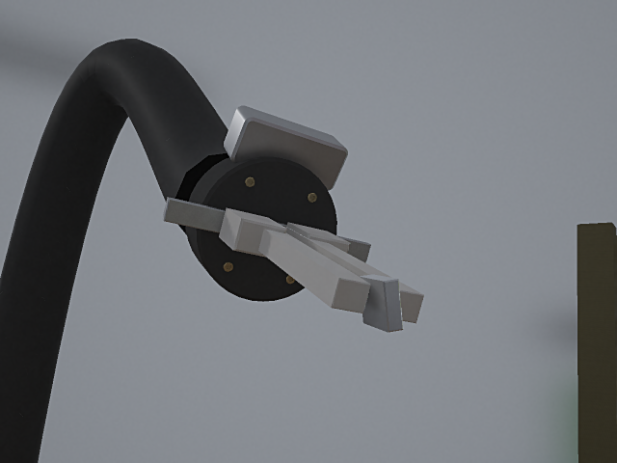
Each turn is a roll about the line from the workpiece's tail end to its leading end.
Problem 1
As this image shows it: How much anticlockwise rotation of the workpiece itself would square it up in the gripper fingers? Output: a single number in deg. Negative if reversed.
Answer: -18.3
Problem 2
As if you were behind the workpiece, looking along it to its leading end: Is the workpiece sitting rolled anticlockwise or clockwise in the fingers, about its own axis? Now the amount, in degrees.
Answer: clockwise, 18.3 degrees
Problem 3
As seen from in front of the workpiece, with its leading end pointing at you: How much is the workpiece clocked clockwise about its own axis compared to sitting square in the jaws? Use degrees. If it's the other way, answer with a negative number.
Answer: -18.3
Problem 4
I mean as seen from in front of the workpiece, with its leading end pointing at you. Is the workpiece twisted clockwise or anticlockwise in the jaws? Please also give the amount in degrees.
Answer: anticlockwise, 18.3 degrees
